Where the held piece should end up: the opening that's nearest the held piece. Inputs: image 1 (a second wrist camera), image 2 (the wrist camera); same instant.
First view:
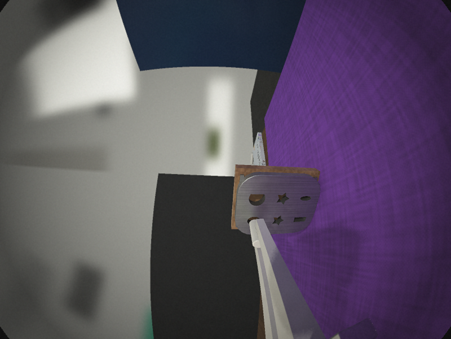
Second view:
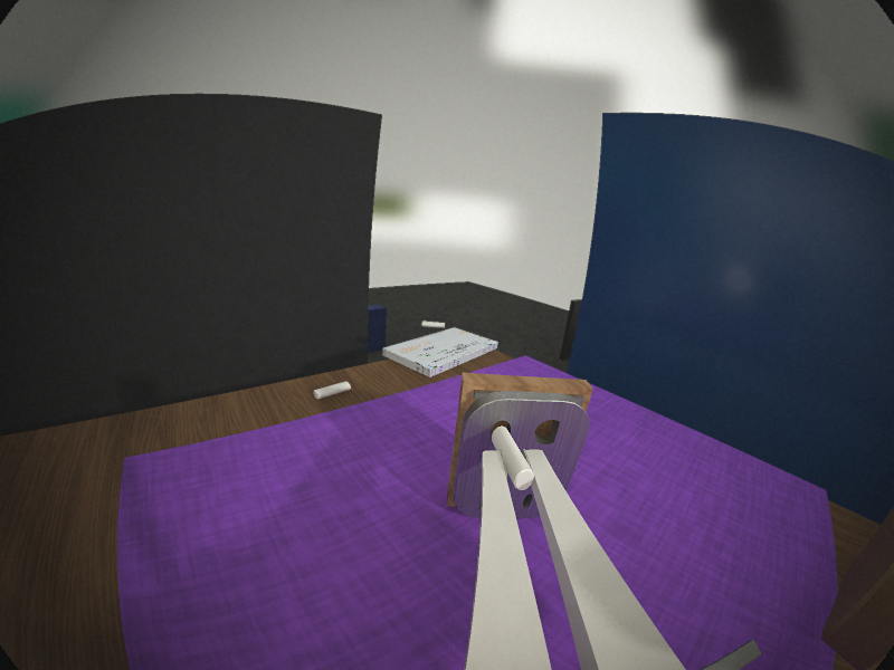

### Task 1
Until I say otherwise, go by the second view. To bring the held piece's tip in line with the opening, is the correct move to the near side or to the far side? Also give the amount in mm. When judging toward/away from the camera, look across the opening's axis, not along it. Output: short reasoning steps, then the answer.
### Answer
The second view: tip at (499, 435), opening at (500, 431)
The first view: tip at (254, 222), opening at (253, 220)
Let g be the gap along the axis, d the offset away from the second view's camera, and s the offset to the right in the second view
s ≈ -0.9 mm
In the second view it looks 1.5 mm out along the axis: 0.6 g + 0.8 d = 1.5
In the first view it looks 0.6 mm across the axis (right is positive): 1.0 d - 0.03 s = 0.6
Solving: g = 1.7 mm, d = 0.6 mm
Final answer: Near side, 0.6 mm
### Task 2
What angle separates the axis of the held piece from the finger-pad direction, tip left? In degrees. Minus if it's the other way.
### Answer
8
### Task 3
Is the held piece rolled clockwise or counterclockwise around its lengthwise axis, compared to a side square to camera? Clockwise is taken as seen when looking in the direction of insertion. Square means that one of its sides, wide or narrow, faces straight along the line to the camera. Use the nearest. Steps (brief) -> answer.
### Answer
Across its tip, its midline runs from (492, 436) to (506, 434)
Square to the camera, that would run from (493, 438) to (505, 431)
So it's rolled about 29° clockwise
Final answer: Clockwise
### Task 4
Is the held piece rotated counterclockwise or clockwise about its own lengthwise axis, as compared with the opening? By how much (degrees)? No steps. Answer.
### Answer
Counterclockwise, 3 deg
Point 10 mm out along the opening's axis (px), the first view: (255, 228)
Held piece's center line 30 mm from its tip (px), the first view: (259, 243)
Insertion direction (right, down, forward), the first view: [-0.02, -0.32, 0.95]
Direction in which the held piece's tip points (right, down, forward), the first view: [0.05, -0.20, 0.98]
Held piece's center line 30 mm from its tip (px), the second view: (523, 479)
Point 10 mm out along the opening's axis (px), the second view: (504, 445)
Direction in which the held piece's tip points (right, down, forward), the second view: [-0.15, -0.26, 0.95]
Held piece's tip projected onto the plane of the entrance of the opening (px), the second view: (498, 433)
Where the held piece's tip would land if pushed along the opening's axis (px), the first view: (254, 221)
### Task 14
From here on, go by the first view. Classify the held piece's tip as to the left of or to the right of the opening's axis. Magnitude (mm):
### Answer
Right, 0.5 mm
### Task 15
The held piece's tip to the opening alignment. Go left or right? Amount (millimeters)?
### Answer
Left, 0.5 mm
